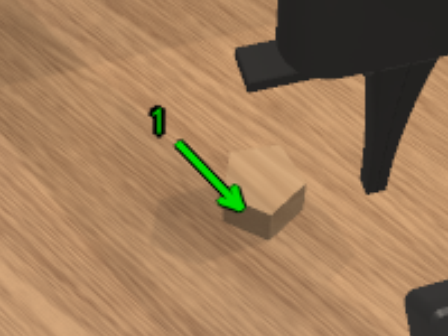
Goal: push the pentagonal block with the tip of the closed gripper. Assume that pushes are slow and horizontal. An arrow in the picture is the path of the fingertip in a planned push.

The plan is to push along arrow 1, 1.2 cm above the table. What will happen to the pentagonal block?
It slides, and turns counterclockwise by about 30° (seen from above).
